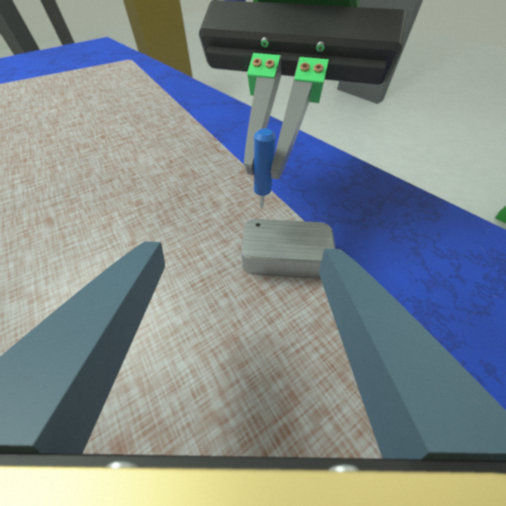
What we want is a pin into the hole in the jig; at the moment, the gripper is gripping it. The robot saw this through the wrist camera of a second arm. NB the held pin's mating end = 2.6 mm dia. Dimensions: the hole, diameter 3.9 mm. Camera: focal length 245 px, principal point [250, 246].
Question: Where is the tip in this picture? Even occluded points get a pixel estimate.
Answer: [261, 209]

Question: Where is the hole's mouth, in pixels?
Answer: [258, 224]

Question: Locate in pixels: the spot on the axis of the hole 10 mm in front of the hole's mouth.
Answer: [258, 215]

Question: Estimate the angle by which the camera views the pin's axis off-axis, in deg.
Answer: 45.7 deg

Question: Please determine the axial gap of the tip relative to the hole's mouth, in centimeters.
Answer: 1.80 cm

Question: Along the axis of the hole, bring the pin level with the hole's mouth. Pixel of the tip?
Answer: [260, 226]

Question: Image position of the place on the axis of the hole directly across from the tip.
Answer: [258, 207]

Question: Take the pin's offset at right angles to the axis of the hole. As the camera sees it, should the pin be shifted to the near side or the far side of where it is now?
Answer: the far side

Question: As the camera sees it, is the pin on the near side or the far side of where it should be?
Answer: the near side

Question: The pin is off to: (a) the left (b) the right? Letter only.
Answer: b

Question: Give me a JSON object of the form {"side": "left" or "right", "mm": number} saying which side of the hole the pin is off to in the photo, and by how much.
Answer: {"side": "right", "mm": 2.2}

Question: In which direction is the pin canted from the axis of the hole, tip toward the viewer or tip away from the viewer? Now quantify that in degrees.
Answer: 0.0 deg

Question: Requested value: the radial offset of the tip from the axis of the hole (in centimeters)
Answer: 0.27 cm

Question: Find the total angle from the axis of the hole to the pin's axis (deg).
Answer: 0.0 deg
